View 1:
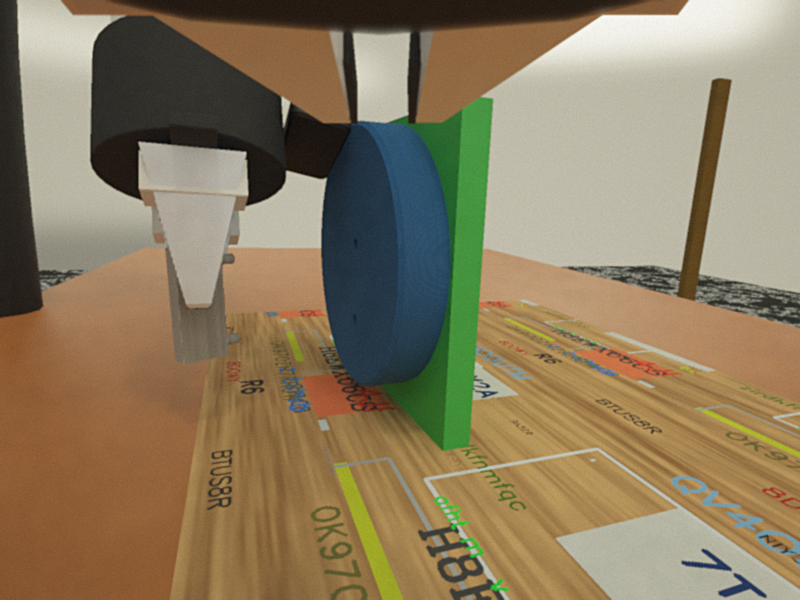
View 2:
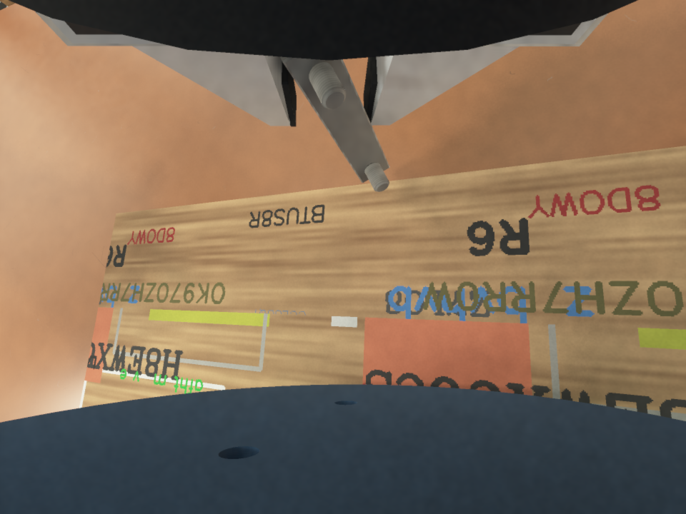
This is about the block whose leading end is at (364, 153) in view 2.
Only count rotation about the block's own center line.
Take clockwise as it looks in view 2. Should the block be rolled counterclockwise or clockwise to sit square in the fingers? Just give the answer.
Clockwise

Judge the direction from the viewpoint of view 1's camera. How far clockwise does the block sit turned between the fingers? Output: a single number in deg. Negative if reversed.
+22.1

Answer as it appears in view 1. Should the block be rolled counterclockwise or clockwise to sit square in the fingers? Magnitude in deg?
22.1° counterclockwise

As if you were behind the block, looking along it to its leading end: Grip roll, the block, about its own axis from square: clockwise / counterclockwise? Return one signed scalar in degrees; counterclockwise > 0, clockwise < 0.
-22.1
